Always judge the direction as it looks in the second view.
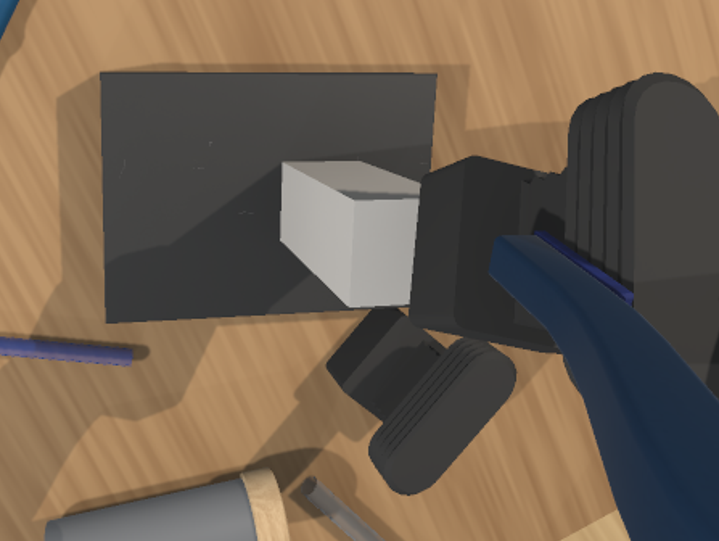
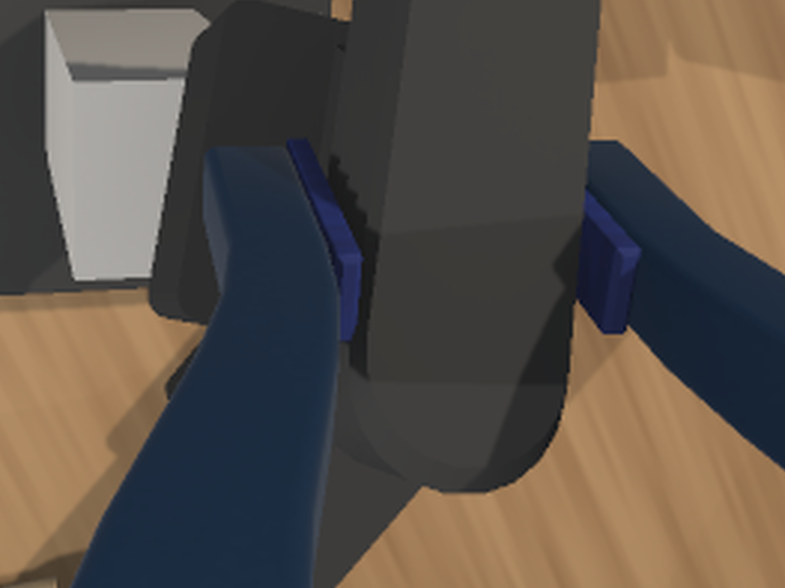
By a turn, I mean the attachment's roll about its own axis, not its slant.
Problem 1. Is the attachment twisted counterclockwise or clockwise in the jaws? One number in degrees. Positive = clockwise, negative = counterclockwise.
12

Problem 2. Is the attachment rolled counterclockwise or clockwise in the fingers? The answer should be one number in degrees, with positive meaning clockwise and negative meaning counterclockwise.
12
